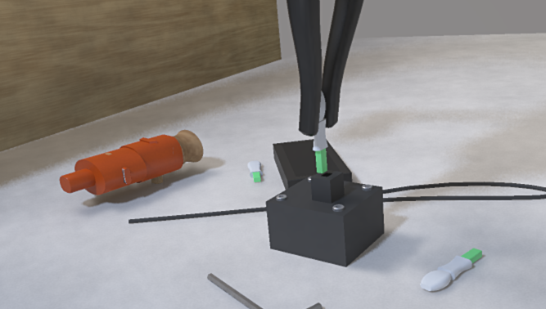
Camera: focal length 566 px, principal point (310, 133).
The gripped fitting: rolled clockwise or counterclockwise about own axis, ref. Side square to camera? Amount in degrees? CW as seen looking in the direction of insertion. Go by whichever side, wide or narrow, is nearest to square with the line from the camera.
Unclear from this view: somewhere between 61 degrees clockwise and 13 degrees clockwise. I'd look again from closer, or from another side.

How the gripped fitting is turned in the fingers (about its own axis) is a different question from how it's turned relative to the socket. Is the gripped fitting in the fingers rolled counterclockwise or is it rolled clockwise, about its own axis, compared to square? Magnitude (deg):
Can't tell exactly from this view: probably between 11 degrees clockwise and 37 degrees counterclockwise. A closer look or another angle would help.

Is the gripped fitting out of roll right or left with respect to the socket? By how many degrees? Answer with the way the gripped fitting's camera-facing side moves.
Unclear from this view: probably between 18 degrees left and 29 degrees right. I'd look again from closer, or from another side.
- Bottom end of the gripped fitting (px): (322, 171)
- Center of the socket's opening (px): (326, 174)
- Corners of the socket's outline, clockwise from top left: (320, 176), (326, 172), (333, 173), (327, 177)
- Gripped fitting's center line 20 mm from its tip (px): (319, 130)
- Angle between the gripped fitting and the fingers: 9 degrees
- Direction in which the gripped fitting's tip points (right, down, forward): [0.07, 0.96, 0.26]
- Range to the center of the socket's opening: 26.5 cm
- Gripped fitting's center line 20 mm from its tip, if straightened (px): (319, 130)
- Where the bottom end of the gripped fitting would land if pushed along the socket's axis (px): (322, 175)
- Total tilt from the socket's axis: 0 degrees
